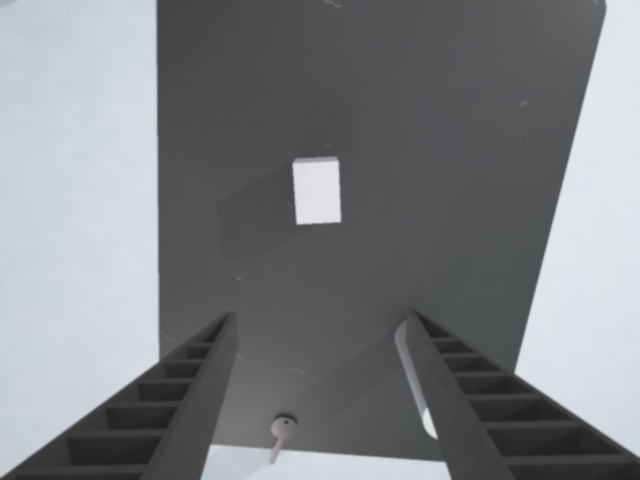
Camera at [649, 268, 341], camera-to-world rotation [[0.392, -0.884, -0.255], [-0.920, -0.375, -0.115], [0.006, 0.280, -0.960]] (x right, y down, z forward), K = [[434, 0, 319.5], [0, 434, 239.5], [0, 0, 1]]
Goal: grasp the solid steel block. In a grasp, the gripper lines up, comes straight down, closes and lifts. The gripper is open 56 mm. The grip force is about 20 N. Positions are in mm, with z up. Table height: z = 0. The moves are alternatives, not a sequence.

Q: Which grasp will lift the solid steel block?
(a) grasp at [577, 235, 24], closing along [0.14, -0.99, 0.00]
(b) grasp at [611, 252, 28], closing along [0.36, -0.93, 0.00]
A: (b)

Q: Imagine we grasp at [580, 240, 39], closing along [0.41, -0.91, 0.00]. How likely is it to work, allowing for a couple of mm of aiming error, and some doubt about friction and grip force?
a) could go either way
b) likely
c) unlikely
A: c

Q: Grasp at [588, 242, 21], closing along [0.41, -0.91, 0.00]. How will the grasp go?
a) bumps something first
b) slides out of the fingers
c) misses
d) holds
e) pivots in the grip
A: d

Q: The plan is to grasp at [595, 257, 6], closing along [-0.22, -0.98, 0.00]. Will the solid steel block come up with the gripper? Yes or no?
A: No

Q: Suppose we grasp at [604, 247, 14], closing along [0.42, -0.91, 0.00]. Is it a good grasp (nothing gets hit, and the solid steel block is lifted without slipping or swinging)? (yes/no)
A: yes

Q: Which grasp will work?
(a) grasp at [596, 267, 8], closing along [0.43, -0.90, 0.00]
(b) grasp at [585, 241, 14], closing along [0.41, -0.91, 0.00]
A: (b)

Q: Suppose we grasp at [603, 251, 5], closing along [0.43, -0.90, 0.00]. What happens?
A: It's held firmly, and lifts cleanly.
